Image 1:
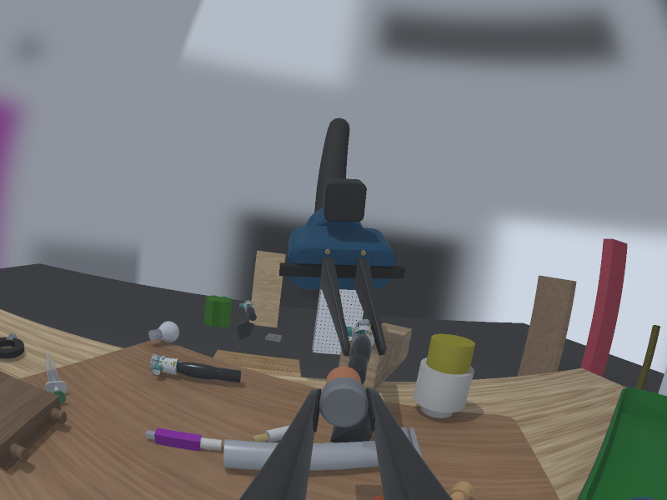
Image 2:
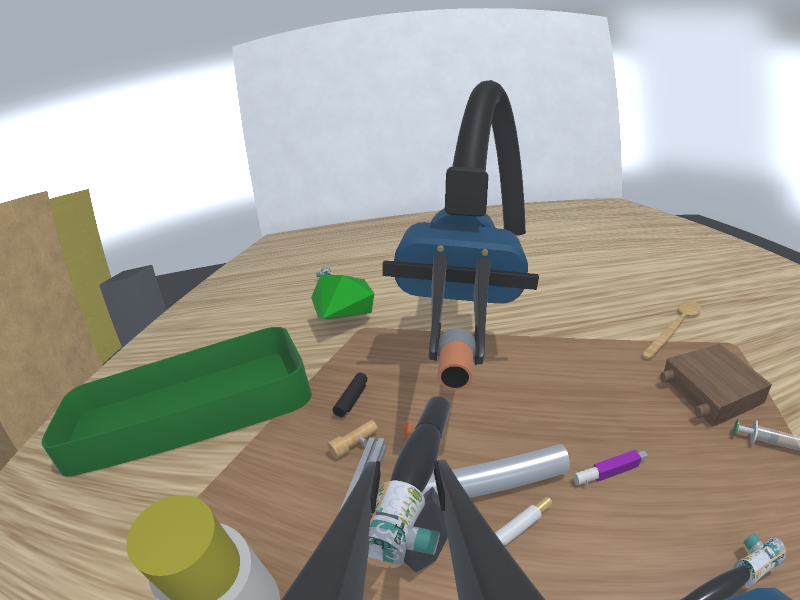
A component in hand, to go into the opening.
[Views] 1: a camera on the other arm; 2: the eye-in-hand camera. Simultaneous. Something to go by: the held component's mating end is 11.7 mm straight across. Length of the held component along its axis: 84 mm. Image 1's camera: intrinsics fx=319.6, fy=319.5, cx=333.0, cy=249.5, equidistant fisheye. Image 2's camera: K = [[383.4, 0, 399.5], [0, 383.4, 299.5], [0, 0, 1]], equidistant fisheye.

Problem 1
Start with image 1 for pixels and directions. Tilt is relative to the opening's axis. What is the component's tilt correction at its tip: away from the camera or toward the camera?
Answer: The tip needs 8° toward the camera.
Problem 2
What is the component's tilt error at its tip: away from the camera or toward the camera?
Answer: The tip is off by 8° away from the camera.
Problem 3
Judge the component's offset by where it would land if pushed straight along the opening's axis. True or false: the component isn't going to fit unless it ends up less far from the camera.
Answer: True
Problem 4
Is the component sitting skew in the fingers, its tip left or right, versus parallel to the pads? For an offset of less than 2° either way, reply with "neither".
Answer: Left
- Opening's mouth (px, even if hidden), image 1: (343, 382)
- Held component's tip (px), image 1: (354, 378)
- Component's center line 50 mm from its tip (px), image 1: (362, 344)
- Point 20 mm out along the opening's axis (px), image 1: (343, 370)
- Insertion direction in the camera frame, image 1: [-0.03, -0.06, -1.00]
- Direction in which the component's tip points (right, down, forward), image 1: [-0.16, 0.10, -0.98]
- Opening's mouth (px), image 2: (454, 377)
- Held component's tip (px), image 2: (438, 406)
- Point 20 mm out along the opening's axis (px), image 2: (452, 405)
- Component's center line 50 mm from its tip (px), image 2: (408, 480)
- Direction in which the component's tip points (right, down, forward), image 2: [0.29, -0.30, 0.91]
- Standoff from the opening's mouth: 17.1 mm
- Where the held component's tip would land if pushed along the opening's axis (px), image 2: (441, 383)
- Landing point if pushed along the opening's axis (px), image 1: (356, 389)
